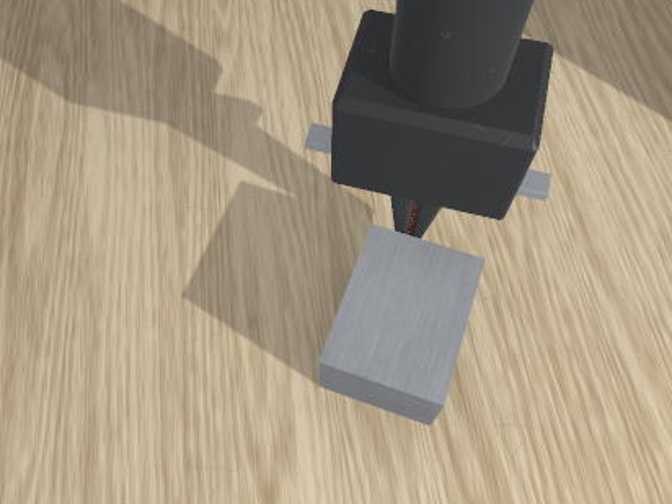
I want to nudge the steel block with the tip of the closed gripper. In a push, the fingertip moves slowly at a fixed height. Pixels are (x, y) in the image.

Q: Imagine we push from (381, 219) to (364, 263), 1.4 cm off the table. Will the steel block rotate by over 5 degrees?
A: Yes.
